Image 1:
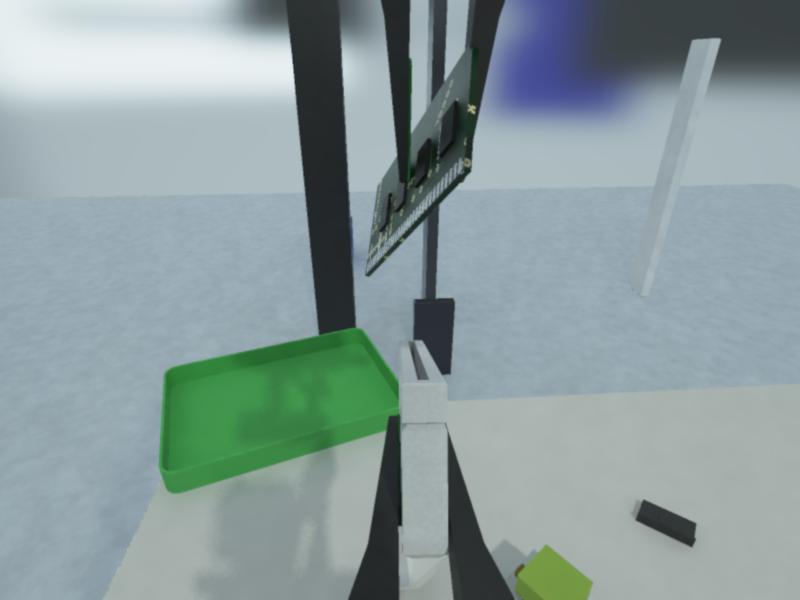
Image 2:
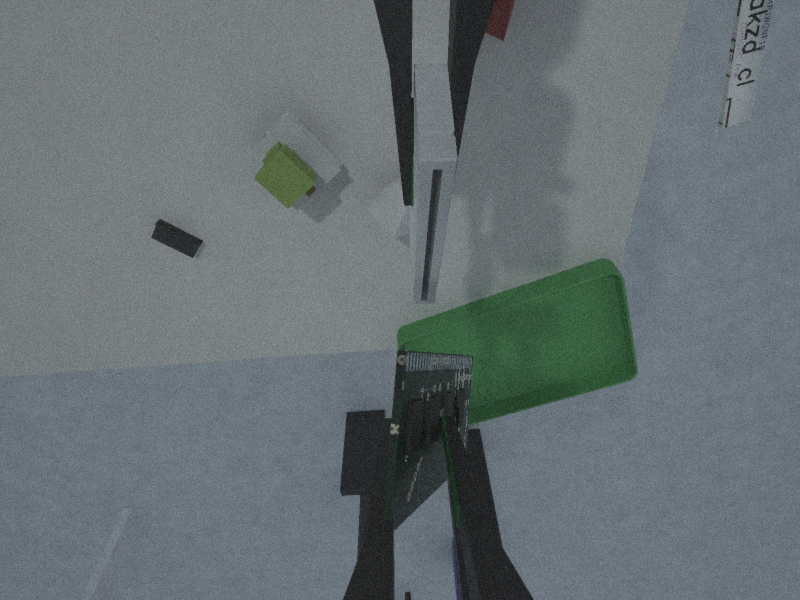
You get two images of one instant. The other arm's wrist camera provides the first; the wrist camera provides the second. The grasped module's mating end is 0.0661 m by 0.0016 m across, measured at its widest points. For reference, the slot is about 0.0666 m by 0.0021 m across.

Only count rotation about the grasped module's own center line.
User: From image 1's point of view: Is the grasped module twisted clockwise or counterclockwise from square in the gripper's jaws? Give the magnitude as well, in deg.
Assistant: clockwise, 21°
